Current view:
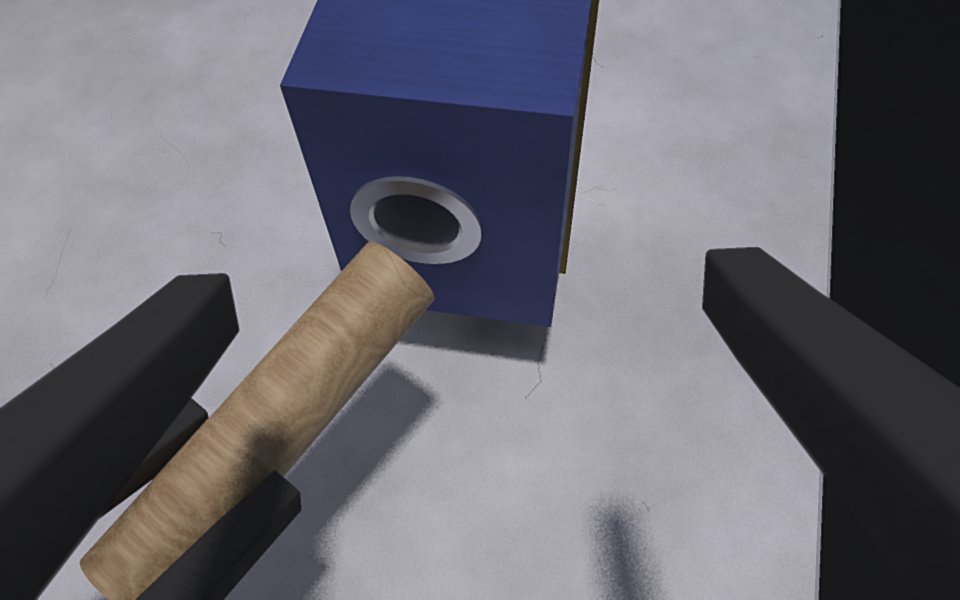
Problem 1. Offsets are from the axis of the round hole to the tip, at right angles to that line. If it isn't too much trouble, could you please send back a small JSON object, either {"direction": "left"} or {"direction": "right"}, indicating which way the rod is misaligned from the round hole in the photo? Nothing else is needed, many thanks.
{"direction": "left"}
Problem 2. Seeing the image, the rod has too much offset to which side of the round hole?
The left
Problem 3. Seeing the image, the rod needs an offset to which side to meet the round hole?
The right
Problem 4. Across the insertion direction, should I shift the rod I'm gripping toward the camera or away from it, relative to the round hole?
I should shift it away from the camera.
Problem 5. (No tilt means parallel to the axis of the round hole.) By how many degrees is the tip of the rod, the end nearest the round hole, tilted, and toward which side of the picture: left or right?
25° to the right
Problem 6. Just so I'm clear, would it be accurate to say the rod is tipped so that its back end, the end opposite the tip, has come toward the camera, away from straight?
No
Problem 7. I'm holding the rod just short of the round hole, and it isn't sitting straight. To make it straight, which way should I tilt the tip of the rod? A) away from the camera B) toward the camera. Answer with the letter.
A
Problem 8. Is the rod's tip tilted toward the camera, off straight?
Yes.
